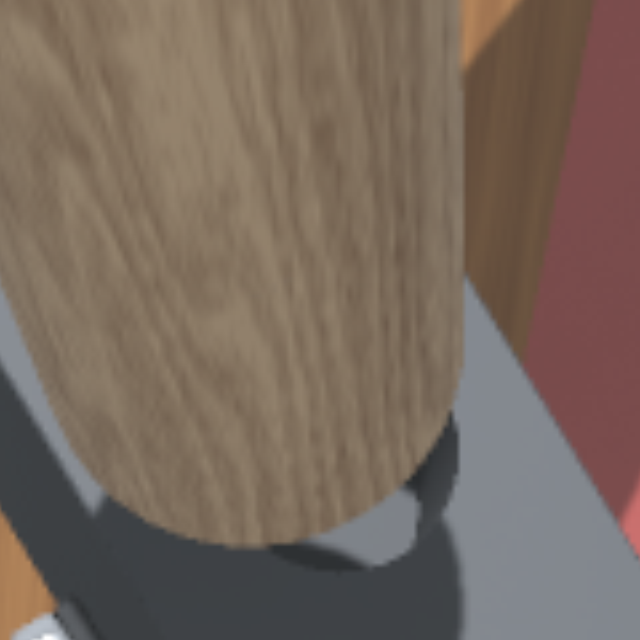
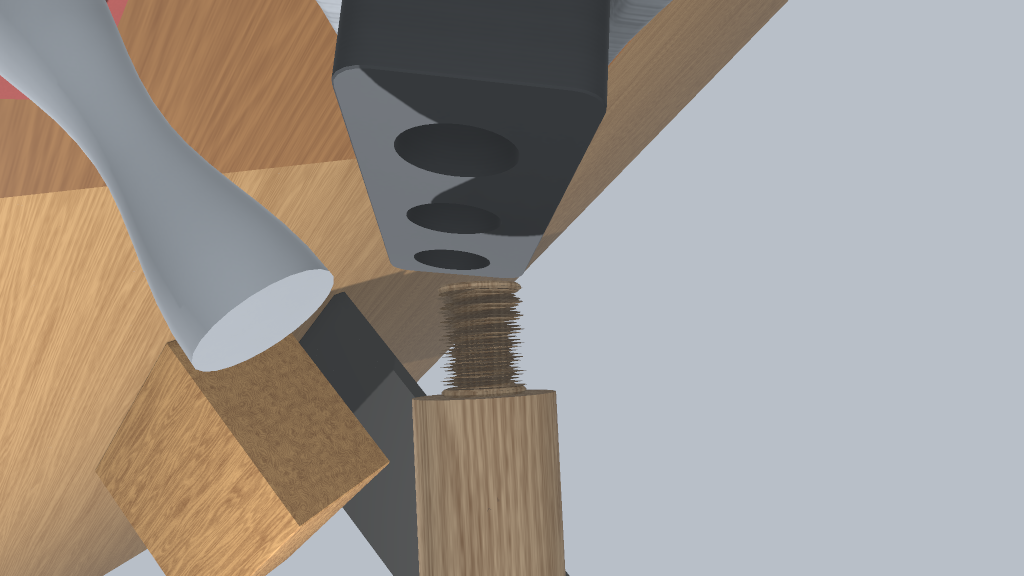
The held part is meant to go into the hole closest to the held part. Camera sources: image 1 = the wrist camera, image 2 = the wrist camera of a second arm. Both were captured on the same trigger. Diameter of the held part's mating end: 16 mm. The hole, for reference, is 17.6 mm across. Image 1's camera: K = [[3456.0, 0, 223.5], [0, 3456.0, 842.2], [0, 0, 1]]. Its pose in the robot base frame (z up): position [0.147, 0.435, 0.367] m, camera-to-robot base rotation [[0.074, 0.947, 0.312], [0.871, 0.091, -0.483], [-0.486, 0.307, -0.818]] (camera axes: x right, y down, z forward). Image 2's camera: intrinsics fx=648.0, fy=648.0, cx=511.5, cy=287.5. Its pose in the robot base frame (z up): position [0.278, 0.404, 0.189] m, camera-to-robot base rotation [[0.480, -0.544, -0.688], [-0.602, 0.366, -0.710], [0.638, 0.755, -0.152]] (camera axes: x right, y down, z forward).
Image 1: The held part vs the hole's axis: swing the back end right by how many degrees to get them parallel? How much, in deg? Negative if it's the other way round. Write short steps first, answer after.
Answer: Leading end at [268, 421]
50 mm back along its center line: [219, 179]
If it were straight, that would be at [368, 198]
The difference has a component of 147.0 px left
At about 18.87 px/mm, that's 147.0 / 18.87 = 7.8 mm
Its back end leans asin(7.8 / 50) = 9° that way, so its leading end points right
Answer: +9
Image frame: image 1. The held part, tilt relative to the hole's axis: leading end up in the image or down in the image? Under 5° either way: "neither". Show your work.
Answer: Leading end at [268, 421]
50 mm back along its center line: [219, 179]
If it were straight, that would be at [368, 198]
The difference has a component of 18.5 px up in the image
At about 18.43 px/mm, that's 18.5 / 18.43 = 1.0 mm
Its back end leans asin(1.0 / 50) = 1° that way, so its leading end points down in the image
Answer: neither
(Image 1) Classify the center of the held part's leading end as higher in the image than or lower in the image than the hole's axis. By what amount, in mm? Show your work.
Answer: Leading end at [268, 421], hole at [336, 449]
Gap along the axis ≈ 11.6 mm
Pushed straight in, it lands at [251, 460]
Its miss has a component of 12.6 px down in the image
Scale that way ≈ 13.92 px/mm
Offset = 12.6 / 13.92 = 0.9 mm
Answer: lower, 0.9 mm
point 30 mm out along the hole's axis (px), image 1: [396, 339]
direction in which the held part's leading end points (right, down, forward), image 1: [0.06, 0.13, 0.99]
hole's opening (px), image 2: [454, 219]
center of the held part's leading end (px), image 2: [479, 285]
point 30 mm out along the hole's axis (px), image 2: [440, 383]
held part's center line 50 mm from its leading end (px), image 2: [492, 566]
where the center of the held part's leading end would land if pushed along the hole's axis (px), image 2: [483, 226]
